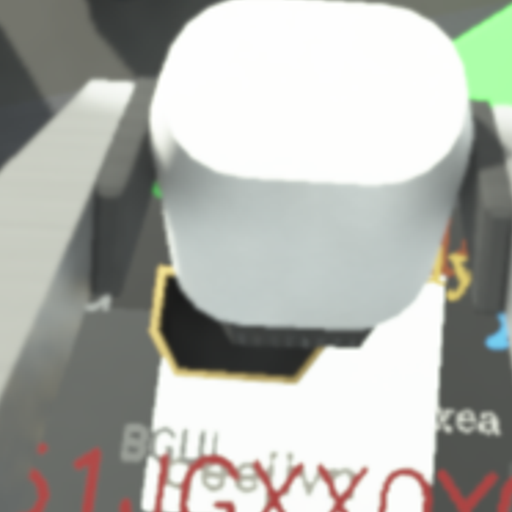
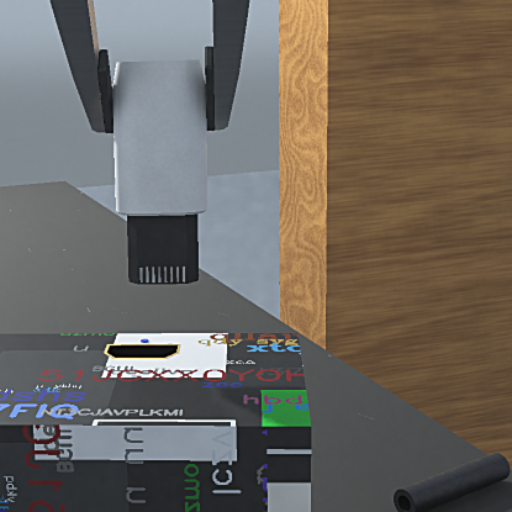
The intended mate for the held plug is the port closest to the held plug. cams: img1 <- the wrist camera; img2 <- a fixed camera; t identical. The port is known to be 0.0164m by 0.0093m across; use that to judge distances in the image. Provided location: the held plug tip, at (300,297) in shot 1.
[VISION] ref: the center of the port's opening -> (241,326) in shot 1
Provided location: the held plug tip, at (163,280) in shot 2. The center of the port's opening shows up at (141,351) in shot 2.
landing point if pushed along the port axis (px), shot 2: (165,351)
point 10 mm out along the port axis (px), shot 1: (239,309)
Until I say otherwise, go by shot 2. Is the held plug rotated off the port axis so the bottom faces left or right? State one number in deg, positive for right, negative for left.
0
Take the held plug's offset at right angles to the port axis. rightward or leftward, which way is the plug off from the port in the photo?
rightward
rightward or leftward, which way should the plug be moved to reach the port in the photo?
leftward
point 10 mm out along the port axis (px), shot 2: (140,310)
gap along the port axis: 17.1 mm
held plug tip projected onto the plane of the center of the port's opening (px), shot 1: (298,328)
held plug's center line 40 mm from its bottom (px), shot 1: (312,143)
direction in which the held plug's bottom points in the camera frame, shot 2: [0.03, 0.99, 0.16]
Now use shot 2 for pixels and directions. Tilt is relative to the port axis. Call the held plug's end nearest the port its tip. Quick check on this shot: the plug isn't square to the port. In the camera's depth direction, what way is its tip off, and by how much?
Toward the camera, 5°
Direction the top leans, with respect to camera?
Away from the camera.
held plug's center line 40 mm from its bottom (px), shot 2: (159,105)
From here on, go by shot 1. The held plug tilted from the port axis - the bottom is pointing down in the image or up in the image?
down
